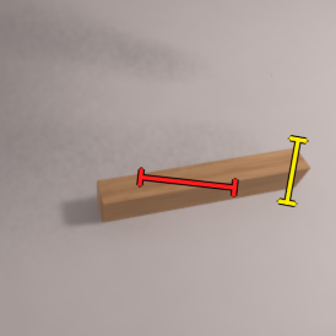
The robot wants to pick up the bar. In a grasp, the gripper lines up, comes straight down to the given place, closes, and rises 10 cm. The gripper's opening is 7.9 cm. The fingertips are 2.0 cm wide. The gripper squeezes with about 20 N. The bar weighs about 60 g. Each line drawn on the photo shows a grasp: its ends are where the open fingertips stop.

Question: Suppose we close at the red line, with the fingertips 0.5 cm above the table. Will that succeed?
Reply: No
